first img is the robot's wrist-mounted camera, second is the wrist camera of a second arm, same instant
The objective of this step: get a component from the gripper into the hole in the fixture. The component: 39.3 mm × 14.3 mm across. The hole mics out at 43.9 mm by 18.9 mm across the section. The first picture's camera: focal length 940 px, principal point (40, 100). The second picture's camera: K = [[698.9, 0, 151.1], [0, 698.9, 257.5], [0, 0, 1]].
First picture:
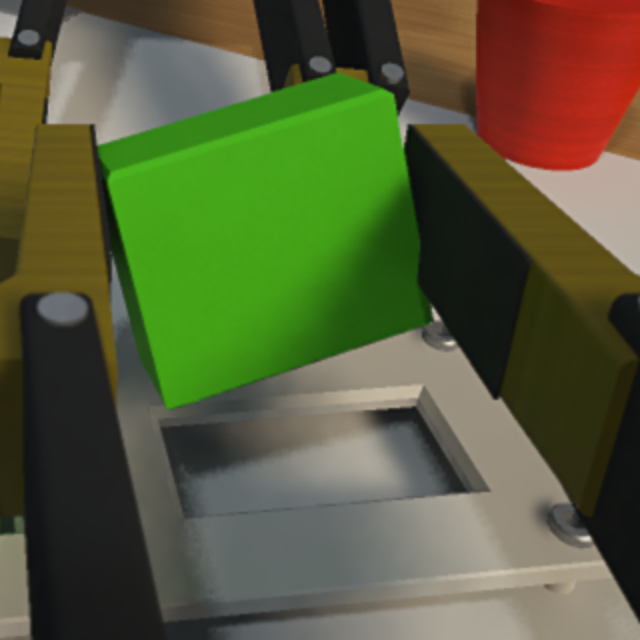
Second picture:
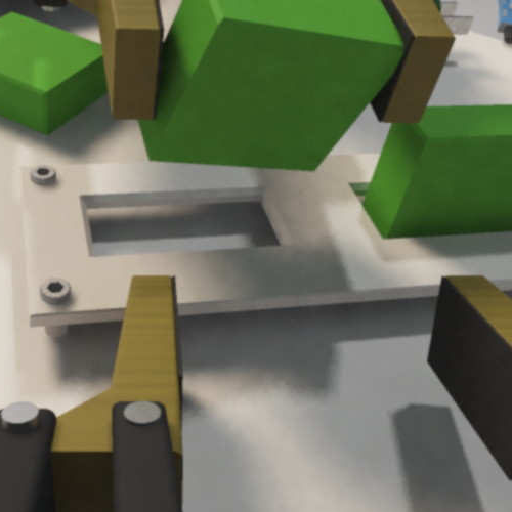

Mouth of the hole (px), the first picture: (310, 446)
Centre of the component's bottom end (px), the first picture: (282, 346)
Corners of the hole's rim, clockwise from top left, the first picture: (158, 412), (419, 391), (477, 484), (184, 510)
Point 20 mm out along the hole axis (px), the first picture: (326, 347)
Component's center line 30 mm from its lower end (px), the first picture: (239, 154)
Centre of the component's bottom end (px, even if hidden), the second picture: (225, 143)
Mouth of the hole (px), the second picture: (184, 219)
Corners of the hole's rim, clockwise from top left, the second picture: (85, 198), (263, 190), (286, 240), (94, 252)
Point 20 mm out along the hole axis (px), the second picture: (195, 146)
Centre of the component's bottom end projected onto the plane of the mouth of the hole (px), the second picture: (211, 218)
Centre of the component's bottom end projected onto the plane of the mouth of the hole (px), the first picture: (268, 450)

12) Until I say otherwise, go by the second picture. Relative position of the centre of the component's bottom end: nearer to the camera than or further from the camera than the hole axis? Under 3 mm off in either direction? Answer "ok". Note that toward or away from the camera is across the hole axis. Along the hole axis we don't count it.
ok

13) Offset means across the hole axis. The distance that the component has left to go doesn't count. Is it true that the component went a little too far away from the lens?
Yes

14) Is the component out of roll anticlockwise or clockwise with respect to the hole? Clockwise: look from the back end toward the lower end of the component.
Anticlockwise

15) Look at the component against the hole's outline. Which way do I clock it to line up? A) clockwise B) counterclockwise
A

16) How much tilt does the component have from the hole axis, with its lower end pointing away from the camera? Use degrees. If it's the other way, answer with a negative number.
9

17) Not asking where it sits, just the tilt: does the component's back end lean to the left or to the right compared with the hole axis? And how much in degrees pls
Right, 17°

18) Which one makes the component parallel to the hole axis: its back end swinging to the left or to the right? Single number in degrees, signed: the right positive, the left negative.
-17

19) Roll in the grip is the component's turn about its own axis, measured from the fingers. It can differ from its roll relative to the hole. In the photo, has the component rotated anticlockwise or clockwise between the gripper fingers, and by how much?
It has rotated 9° anticlockwise between the fingers.

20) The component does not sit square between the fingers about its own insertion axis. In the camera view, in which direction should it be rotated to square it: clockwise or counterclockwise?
Clockwise

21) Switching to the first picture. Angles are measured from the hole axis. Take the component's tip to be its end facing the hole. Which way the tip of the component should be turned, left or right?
It should be turned to the left.

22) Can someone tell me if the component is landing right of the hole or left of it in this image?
It's landing left of it.
